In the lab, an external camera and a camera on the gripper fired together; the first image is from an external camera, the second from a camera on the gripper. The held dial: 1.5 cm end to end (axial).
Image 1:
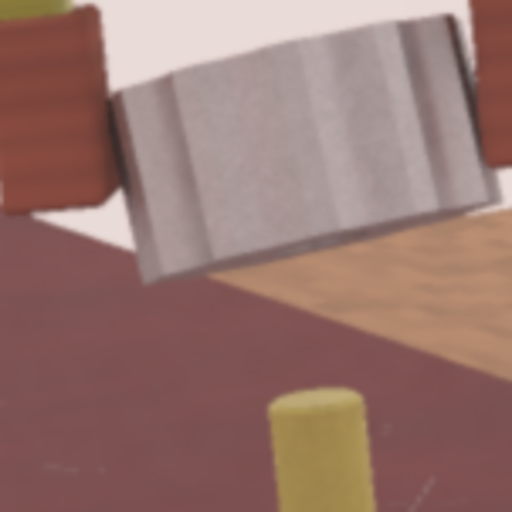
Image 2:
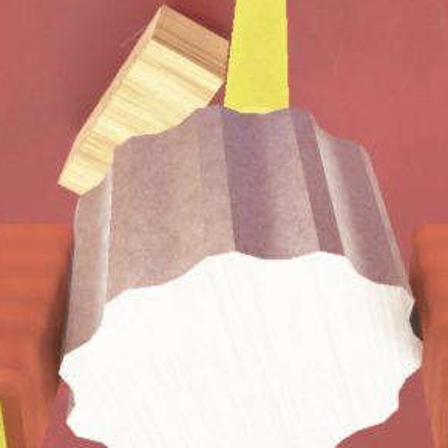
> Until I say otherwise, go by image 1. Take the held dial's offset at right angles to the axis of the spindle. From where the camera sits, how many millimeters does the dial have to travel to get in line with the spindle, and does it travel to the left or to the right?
1.9 mm, to the left
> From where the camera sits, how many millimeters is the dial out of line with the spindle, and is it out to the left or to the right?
1.9 mm, to the right
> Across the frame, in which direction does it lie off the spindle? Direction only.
right
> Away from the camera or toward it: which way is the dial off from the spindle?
away
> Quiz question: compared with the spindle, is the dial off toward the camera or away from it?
Away from it
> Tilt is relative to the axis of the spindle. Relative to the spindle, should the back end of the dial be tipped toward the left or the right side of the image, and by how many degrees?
Toward the right side, 7 degrees
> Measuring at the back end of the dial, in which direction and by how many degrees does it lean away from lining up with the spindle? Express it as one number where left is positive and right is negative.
+7°
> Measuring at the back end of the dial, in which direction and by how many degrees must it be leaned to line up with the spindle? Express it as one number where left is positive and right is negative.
-7°
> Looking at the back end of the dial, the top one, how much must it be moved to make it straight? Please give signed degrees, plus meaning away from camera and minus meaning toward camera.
-12°
